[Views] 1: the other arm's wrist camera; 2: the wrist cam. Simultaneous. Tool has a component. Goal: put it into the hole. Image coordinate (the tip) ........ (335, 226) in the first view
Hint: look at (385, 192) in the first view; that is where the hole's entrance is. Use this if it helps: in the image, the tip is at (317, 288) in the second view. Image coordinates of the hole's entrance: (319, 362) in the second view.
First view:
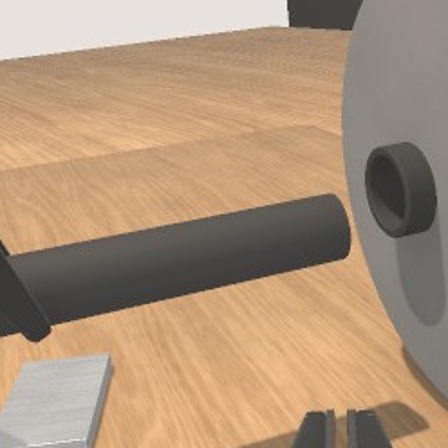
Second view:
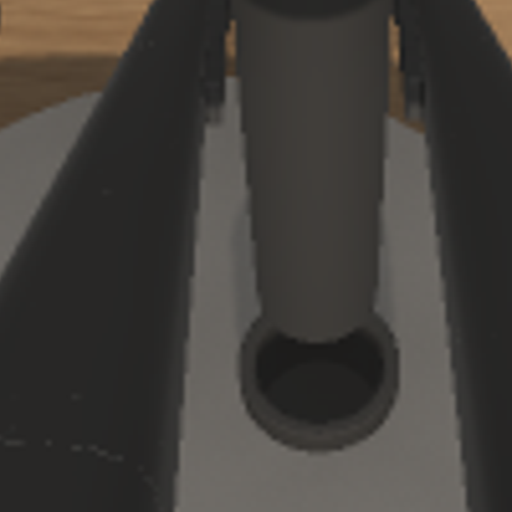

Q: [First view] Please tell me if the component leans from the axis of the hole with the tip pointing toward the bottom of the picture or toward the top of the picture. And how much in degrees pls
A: 0 degrees
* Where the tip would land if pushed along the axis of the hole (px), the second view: (317, 325)
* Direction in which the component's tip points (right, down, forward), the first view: [0.90, -0.17, 0.39]
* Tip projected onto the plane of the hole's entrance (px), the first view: (387, 215)
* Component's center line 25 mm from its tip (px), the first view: (239, 246)
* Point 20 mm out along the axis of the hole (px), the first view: (312, 207)
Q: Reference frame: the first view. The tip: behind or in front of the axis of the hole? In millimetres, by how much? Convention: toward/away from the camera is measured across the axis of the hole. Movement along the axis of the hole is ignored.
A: 1.6 mm behind
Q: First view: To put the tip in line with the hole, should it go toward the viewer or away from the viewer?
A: Toward
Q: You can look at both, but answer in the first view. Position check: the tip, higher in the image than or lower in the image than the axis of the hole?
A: Lower
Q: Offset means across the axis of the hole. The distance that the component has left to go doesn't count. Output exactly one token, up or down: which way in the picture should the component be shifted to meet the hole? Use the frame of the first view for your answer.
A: up
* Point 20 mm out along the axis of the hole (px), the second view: (318, 311)
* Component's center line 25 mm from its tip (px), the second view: (315, 211)
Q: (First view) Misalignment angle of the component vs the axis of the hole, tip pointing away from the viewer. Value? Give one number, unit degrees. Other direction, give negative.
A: 0
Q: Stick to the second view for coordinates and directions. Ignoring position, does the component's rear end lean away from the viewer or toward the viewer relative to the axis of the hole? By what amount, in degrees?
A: 0 degrees
